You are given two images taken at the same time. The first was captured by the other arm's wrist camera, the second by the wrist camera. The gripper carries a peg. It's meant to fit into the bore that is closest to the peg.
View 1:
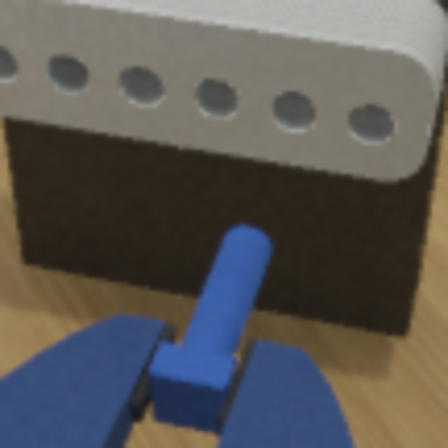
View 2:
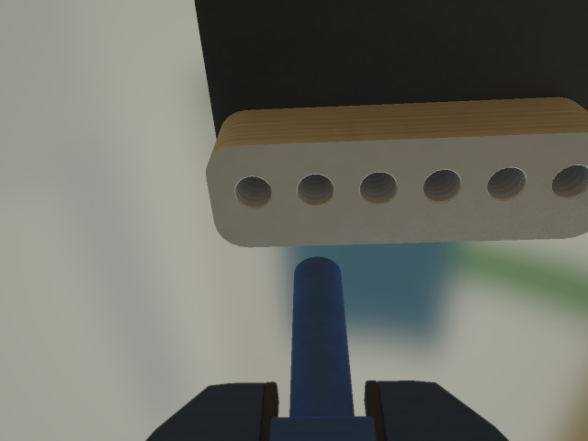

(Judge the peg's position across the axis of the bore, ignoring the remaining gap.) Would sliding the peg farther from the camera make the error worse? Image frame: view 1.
Yes
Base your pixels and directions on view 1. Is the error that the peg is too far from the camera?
Yes
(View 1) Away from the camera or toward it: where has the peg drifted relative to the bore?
Away from it
